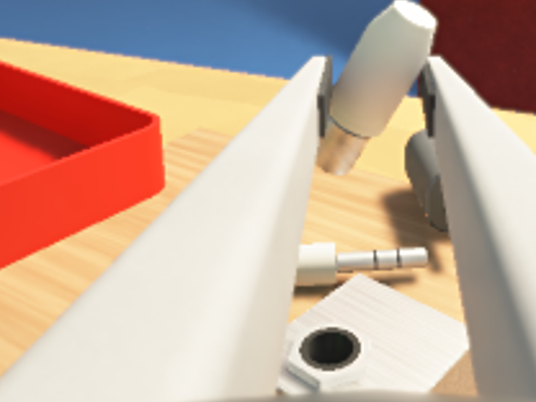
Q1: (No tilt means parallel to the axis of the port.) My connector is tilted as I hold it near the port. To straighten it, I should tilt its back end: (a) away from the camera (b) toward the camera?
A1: a
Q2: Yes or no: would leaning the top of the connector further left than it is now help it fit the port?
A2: yes
